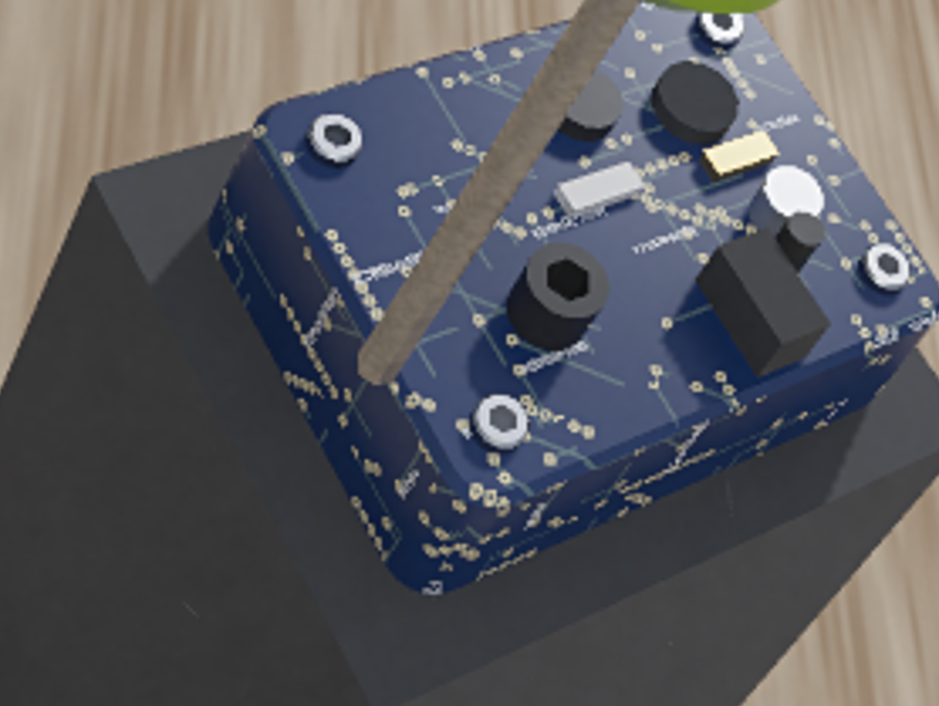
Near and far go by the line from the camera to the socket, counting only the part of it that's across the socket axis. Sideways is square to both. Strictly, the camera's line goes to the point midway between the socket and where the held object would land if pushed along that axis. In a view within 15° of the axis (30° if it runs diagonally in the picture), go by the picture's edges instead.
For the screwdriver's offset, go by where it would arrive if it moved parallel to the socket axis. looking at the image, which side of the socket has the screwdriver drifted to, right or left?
left
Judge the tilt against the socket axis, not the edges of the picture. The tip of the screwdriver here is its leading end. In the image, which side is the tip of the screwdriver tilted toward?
Left
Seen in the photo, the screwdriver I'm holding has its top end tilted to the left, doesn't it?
No
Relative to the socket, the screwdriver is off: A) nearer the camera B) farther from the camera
A
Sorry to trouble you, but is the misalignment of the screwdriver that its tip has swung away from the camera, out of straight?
No
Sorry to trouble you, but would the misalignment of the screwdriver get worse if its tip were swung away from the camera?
No
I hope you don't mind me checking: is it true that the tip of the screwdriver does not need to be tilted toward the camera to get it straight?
Yes
